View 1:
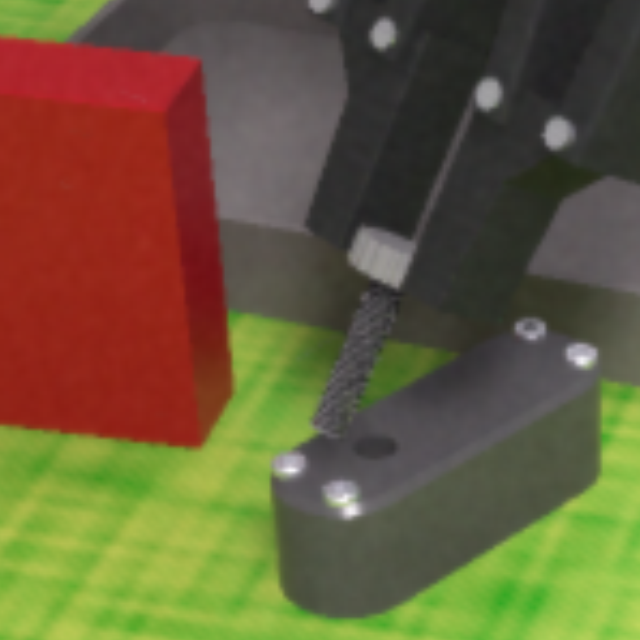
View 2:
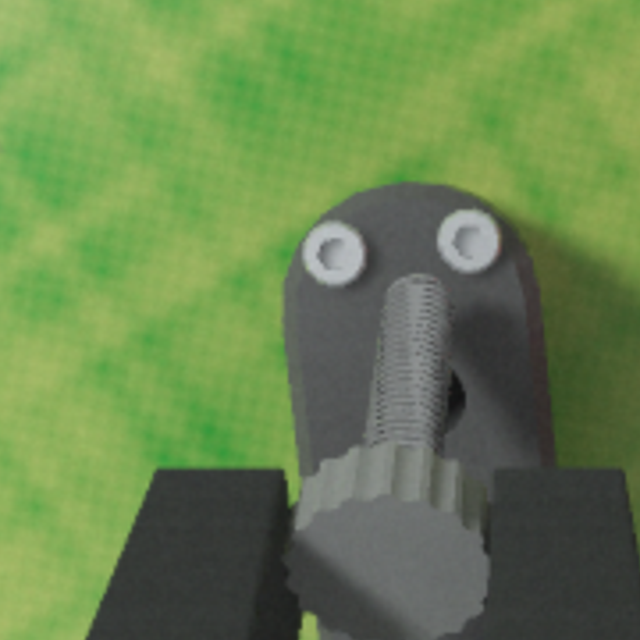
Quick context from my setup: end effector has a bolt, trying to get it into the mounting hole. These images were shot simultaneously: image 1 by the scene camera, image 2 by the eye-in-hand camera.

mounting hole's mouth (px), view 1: (375, 446)
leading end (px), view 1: (327, 431)
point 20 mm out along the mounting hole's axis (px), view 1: (367, 338)
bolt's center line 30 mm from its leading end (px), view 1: (401, 254)
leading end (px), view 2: (420, 302)
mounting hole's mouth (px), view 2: (426, 400)
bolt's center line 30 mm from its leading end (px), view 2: (391, 559)
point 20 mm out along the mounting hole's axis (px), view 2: (410, 433)
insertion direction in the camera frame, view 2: [-0.02, -0.12, 0.99]
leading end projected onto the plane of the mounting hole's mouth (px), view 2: (425, 296)
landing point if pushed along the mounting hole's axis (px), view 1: (330, 468)

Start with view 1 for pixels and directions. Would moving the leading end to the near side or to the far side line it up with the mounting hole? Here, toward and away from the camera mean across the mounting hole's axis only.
far side

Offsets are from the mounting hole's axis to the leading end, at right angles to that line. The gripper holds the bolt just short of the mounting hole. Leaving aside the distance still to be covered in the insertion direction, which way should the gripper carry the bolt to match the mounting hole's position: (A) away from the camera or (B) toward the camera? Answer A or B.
A

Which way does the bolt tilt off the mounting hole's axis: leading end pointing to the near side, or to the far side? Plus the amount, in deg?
near side, 19 degrees

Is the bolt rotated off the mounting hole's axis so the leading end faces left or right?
left

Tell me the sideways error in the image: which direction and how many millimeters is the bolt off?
Left, 7.2 mm

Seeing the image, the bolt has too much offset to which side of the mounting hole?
The left
